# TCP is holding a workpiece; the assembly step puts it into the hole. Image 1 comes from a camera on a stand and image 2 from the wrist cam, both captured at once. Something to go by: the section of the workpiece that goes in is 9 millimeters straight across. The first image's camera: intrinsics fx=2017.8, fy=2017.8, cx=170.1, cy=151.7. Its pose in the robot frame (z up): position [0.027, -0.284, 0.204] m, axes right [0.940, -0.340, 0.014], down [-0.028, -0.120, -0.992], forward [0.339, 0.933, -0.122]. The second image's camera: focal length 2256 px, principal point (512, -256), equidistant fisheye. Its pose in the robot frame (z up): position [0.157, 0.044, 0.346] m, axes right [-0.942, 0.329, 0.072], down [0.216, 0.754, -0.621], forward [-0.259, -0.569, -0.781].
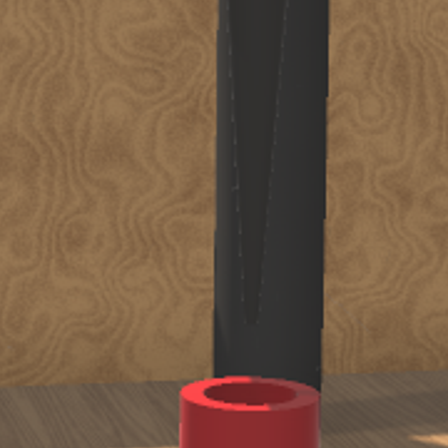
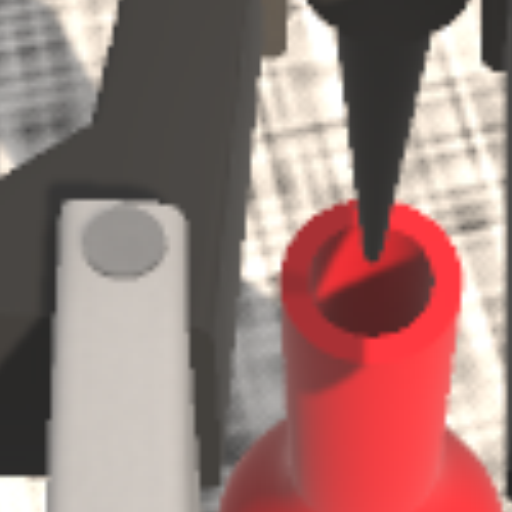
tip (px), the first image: (251, 323)
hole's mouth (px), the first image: (250, 393)
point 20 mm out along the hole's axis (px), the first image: (253, 242)
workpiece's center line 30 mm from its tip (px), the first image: (255, 95)
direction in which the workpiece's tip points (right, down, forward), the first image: [-0.01, 0.99, 0.12]
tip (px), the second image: (372, 255)
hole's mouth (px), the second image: (371, 279)
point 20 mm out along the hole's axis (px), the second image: (375, 189)
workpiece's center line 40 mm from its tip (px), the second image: (383, 42)
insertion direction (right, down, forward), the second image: [-0.07, 0.62, 0.78]
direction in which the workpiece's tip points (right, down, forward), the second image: [-0.07, 0.62, 0.78]
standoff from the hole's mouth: 9 mm
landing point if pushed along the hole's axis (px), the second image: (370, 293)
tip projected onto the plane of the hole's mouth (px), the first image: (250, 390)

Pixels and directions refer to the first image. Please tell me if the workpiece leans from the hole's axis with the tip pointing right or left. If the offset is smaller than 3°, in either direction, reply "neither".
neither

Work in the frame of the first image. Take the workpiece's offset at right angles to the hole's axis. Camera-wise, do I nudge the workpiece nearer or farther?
nearer

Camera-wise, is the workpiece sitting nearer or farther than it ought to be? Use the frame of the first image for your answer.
farther
